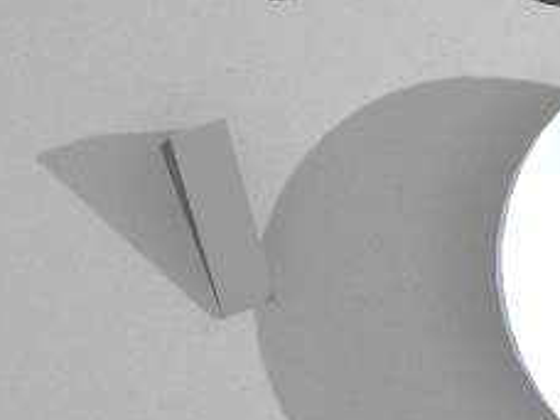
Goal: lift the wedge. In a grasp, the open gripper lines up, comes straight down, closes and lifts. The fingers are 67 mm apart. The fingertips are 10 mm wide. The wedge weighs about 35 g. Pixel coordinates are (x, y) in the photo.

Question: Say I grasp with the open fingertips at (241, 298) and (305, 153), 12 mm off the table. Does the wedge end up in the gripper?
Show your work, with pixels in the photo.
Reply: Way in: clear.
The fingers overlap it by 4 mm from their tips.
They meet a corner or a slope.
That's too steep for friction to hold.
Answer: No.
